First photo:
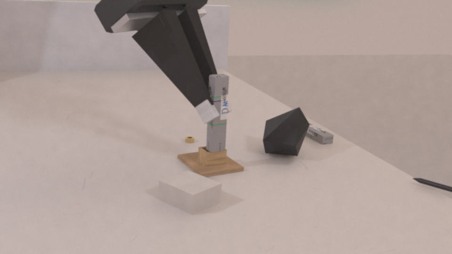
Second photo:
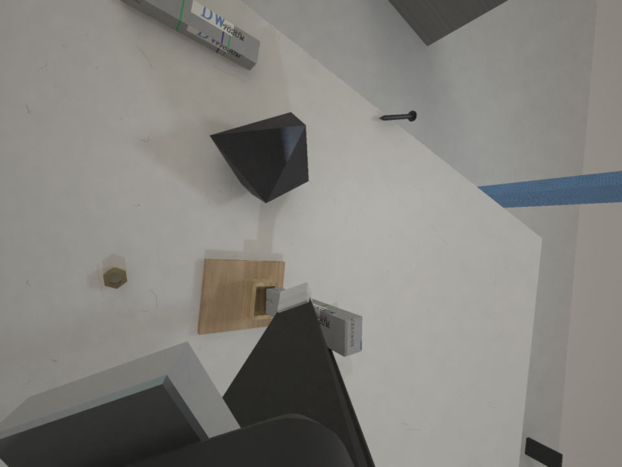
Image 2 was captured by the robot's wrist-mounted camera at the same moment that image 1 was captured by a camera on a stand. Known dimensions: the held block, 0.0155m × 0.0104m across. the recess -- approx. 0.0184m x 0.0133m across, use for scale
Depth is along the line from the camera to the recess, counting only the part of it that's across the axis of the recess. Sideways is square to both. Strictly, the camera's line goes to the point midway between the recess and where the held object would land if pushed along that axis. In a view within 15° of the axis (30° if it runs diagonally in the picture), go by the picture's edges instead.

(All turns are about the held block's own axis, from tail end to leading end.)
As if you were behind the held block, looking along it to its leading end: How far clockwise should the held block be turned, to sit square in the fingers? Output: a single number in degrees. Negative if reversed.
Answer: -27
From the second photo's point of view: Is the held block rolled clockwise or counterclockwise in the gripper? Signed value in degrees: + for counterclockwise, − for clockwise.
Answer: -27
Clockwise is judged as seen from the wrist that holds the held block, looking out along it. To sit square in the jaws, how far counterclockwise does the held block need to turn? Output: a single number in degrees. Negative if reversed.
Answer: 27
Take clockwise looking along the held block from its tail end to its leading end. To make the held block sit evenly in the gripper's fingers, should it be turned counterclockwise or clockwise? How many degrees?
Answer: counterclockwise, 27°
